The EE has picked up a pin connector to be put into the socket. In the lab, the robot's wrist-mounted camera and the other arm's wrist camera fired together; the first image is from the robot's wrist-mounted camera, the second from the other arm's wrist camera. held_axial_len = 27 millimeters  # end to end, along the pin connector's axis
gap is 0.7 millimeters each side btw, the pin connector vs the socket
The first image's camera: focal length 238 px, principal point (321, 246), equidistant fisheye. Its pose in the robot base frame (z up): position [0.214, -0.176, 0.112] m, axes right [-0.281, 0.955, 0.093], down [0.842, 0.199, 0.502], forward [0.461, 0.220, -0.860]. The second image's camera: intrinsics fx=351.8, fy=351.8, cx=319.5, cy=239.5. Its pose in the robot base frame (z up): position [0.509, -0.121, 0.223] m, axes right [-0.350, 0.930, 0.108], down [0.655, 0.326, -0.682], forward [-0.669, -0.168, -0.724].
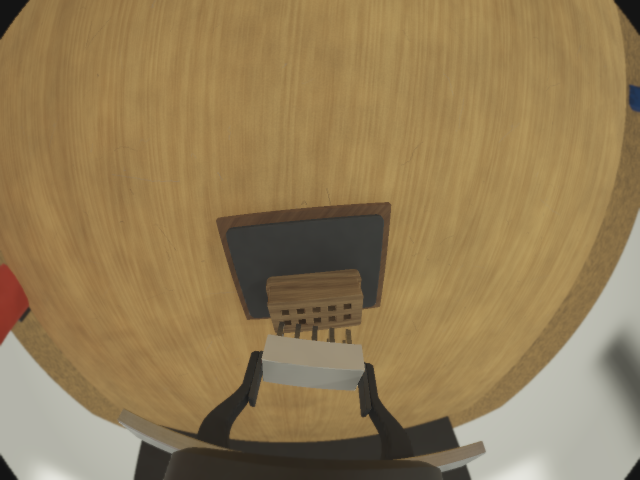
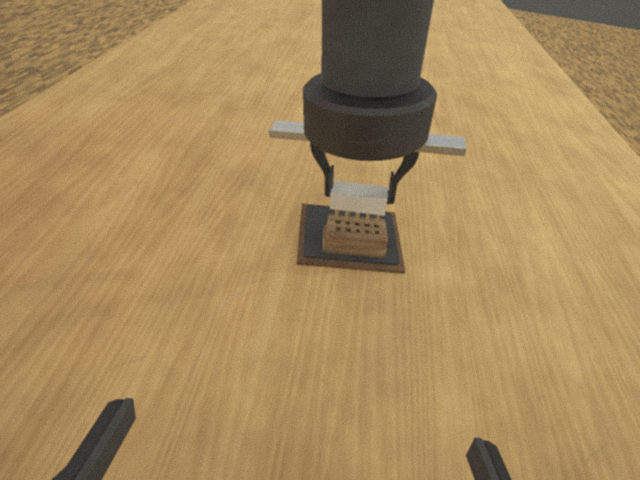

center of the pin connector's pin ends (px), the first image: (314, 333)
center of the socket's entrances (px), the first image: (316, 315)
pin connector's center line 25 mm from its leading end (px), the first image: (311, 374)
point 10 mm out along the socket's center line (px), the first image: (318, 330)
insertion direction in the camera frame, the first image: [-0.09, -0.50, 0.86]
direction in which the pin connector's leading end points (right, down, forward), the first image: [0.02, -0.43, 0.90]
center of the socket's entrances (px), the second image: (357, 227)
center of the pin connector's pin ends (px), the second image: (357, 218)
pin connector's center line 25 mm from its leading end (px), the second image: (359, 191)
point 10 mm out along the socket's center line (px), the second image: (360, 218)
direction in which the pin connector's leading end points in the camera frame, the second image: [0.00, 0.75, 0.66]
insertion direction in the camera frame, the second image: [-0.11, 0.68, 0.72]
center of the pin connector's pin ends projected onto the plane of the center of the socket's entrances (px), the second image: (354, 227)
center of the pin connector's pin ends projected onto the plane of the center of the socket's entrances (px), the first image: (312, 317)
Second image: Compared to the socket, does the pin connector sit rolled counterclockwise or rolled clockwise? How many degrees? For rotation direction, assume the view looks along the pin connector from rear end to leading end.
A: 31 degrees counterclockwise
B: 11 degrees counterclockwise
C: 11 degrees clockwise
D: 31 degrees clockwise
C
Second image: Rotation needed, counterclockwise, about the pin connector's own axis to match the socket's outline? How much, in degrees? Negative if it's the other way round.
11
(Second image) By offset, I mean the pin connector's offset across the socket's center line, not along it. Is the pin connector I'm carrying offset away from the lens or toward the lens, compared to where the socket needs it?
It's offset toward the lens.
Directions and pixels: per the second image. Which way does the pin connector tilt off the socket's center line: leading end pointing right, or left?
right
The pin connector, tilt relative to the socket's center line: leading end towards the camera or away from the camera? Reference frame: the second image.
towards
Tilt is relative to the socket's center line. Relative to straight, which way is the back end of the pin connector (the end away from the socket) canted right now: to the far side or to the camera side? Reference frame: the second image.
Far side
